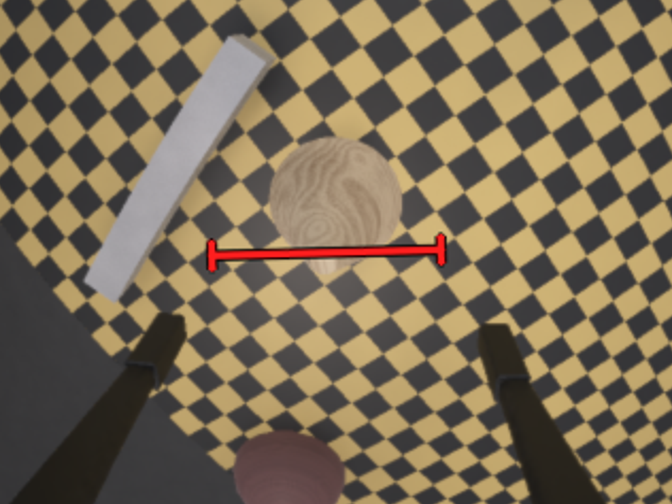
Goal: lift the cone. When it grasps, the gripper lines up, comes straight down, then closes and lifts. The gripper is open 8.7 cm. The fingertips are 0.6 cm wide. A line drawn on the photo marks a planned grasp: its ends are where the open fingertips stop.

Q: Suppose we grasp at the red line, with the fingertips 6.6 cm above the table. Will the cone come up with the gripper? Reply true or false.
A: true
